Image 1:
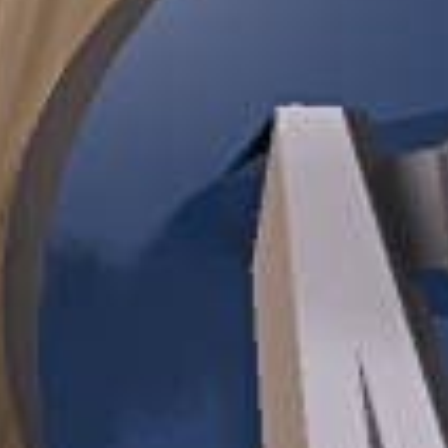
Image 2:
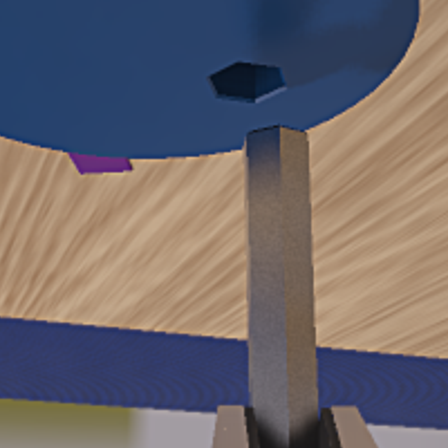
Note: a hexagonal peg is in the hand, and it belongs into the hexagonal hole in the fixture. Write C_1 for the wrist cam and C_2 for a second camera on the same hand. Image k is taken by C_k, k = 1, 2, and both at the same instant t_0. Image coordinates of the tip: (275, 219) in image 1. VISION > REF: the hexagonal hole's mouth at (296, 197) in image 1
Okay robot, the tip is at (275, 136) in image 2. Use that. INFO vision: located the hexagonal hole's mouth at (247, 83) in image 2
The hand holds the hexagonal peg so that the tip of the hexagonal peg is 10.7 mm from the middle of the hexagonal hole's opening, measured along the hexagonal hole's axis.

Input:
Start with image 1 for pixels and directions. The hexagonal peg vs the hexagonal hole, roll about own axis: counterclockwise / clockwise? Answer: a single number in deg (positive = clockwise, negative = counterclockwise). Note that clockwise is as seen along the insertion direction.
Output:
17
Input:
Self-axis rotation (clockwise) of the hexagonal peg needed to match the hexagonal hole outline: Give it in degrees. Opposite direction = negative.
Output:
-17
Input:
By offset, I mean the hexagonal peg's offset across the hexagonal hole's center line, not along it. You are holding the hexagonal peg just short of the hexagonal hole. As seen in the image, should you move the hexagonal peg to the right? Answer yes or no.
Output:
Yes
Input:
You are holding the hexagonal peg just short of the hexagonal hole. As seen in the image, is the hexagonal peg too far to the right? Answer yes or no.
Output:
No
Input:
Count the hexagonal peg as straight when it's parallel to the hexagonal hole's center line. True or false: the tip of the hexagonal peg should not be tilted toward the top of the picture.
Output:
False
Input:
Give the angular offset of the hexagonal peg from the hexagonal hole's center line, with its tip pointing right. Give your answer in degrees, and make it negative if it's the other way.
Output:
1
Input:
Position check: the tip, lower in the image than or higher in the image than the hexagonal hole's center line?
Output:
Lower
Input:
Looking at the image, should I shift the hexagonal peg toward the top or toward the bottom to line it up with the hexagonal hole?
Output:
Shift it toward the top of the image.
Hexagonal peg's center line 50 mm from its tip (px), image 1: (426, 213)
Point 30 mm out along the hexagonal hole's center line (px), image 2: (247, 245)
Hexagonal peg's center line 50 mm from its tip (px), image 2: (283, 428)
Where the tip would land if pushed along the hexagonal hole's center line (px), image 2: (274, 80)
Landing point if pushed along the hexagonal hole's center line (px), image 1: (249, 211)
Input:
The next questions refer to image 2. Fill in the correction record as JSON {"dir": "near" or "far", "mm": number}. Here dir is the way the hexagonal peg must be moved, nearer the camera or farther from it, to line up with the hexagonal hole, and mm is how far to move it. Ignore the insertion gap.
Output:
{"dir": "far", "mm": 0.8}
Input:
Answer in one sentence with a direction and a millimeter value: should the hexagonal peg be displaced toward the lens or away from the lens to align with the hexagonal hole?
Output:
It should be displaced 0.8 mm away from the lens.
